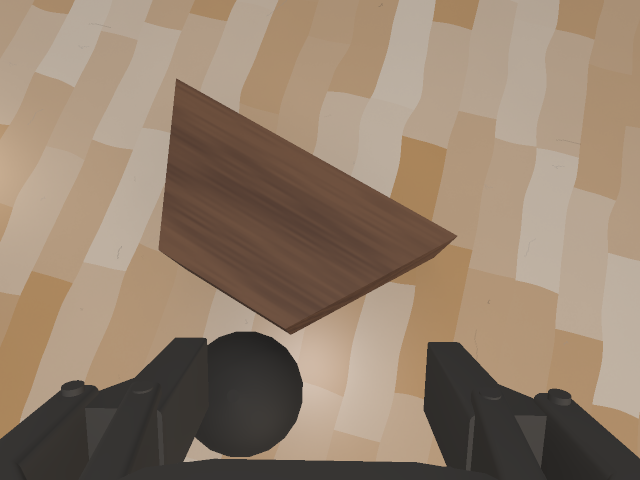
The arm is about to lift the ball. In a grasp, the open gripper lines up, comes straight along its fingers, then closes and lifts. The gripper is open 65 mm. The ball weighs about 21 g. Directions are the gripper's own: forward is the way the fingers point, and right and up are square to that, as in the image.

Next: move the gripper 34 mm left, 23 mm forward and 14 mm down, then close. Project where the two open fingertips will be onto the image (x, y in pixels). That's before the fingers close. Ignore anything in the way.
(127, 379) and (311, 383)

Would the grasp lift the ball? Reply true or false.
true
